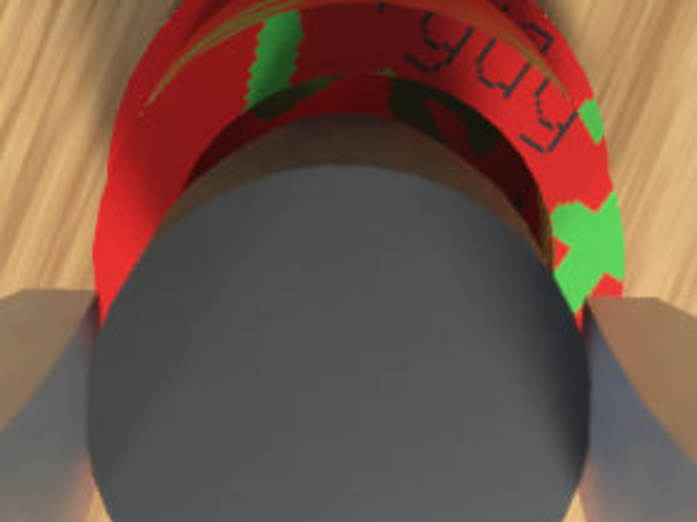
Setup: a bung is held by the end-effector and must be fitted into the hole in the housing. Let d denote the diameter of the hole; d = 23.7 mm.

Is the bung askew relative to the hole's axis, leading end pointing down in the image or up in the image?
Up
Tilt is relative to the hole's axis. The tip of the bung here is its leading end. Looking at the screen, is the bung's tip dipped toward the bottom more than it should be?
No
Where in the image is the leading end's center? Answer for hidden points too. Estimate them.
[344, 271]
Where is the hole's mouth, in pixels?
[361, 265]
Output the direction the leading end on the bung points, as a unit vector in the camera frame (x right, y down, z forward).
[-0.11, -0.16, 0.98]
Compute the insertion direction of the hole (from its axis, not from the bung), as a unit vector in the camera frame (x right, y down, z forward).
[-0.11, -0.13, 0.99]
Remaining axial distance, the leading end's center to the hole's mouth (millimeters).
Can't tell exactly from nearly end-on: roughly 0 to 16 mm. A side view would help.
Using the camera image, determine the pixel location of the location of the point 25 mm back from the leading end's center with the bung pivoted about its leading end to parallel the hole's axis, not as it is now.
[342, 369]
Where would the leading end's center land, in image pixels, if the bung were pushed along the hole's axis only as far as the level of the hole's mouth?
[345, 264]
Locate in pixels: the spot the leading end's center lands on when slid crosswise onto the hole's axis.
[361, 271]
